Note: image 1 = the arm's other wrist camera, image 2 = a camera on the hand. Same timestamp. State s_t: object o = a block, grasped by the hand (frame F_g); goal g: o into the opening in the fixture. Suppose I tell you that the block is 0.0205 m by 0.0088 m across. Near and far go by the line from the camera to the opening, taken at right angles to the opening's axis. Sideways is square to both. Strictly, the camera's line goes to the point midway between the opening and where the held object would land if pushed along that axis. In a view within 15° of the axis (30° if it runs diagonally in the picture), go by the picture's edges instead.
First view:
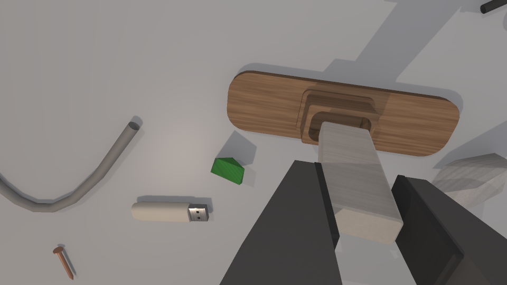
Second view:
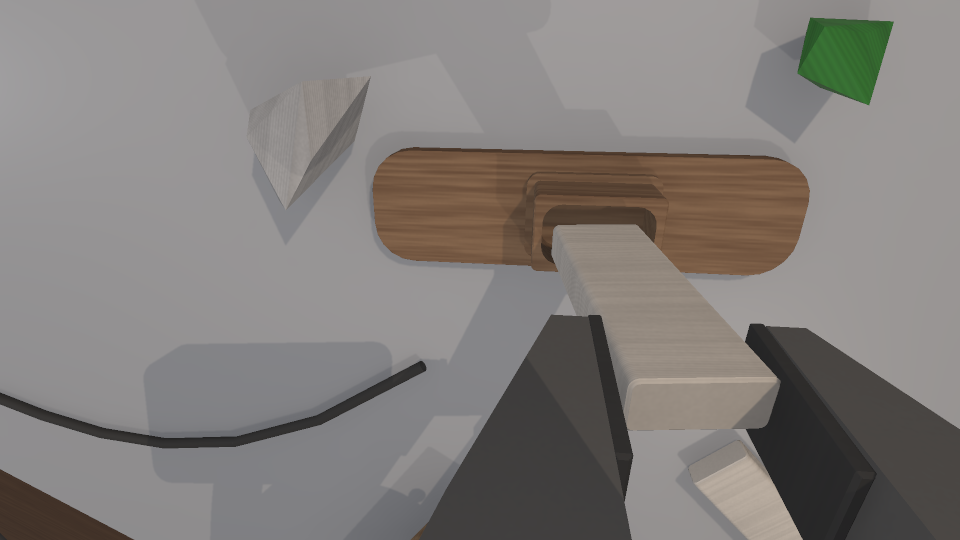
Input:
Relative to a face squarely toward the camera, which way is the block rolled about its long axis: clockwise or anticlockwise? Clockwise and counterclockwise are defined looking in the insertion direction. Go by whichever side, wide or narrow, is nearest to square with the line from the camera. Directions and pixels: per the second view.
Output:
Clockwise

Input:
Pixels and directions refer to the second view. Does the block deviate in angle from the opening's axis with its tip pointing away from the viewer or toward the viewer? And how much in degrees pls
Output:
Toward, 5 degrees

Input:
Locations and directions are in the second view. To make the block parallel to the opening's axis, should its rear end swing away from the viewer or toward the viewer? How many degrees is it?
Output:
Toward, 5 degrees

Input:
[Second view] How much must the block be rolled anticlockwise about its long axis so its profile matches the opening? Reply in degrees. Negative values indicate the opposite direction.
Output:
0

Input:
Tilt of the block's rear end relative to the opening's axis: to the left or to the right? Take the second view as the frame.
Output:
Right

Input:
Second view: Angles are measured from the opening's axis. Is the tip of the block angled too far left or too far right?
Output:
Too far left

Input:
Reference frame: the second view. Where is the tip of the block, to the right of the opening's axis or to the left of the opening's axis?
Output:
Left

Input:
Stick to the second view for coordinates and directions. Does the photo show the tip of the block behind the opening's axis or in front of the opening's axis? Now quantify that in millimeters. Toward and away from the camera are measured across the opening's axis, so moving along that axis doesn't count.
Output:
In front, 0.5 mm

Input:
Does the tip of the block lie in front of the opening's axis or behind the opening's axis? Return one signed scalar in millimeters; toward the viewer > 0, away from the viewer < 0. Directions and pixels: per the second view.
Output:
0.5
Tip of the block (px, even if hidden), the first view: (343, 133)
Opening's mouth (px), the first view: (339, 129)
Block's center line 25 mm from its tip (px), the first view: (347, 160)
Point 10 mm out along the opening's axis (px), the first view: (343, 139)
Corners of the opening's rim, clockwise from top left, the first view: (313, 109), (374, 118), (363, 148), (306, 139)
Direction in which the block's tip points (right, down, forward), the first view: [0.23, -0.44, 0.87]
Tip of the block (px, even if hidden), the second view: (594, 241)
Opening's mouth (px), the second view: (597, 236)
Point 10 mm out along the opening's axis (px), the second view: (602, 251)
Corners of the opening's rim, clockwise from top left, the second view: (543, 203), (659, 207), (650, 268), (539, 263)
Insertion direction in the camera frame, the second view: [0.10, -0.40, 0.91]
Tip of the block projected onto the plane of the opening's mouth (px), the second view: (592, 236)
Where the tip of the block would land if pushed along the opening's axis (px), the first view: (341, 130)

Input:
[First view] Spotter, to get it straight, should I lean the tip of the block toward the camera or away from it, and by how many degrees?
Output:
Toward the camera, 6°

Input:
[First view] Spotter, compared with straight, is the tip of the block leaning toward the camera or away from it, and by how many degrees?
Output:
Away from the camera, 6°

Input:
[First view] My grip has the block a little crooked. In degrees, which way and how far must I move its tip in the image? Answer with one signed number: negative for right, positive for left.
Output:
5°

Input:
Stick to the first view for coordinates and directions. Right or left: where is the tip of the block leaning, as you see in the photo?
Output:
right
